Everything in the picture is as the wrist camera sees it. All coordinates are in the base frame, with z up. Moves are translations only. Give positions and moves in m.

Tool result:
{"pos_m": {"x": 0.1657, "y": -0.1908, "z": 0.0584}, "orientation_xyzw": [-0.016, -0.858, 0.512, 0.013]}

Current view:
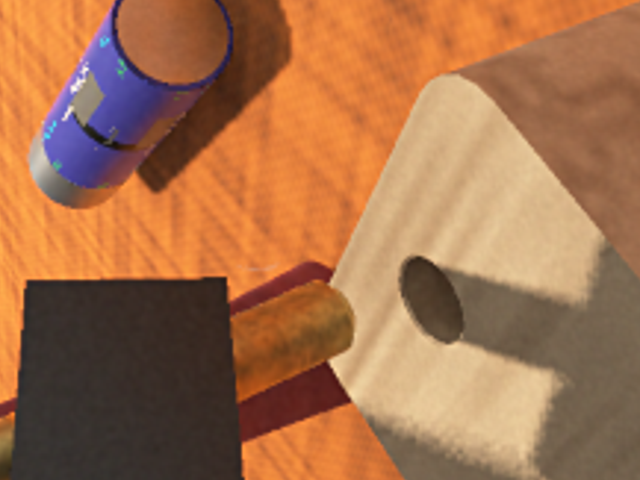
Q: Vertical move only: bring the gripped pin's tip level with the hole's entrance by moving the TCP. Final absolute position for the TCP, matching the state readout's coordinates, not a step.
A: {"x": 0.1657, "y": -0.1908, "z": 0.0511}
